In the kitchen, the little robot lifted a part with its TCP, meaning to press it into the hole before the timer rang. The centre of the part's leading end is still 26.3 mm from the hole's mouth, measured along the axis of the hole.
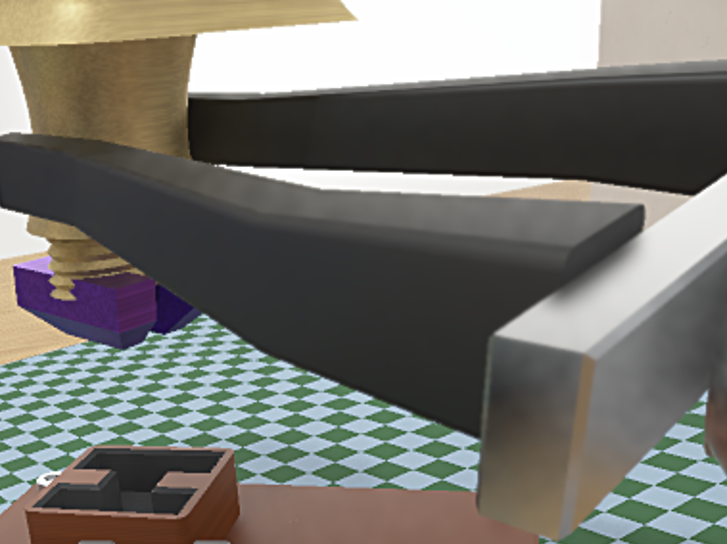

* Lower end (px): [124, 331]
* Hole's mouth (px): [132, 478]
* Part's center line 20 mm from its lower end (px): [116, 205]
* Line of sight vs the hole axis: 67 degrees
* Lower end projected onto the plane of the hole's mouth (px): [144, 478]
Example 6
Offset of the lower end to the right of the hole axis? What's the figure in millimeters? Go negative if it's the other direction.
2
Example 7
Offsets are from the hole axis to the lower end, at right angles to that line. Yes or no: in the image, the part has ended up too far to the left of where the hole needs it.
No
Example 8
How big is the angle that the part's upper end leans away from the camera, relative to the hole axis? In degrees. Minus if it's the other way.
-4
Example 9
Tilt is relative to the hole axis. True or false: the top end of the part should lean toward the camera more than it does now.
False
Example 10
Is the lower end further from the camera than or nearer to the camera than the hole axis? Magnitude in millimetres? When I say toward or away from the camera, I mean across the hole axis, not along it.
1 mm nearer
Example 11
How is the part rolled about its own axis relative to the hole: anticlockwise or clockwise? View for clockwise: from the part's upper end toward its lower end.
Clockwise
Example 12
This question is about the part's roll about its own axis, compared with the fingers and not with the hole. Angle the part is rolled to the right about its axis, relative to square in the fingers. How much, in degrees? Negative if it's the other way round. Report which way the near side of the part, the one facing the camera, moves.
0
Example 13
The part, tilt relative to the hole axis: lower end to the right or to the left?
Left
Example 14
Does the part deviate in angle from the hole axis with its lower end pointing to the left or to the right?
Left
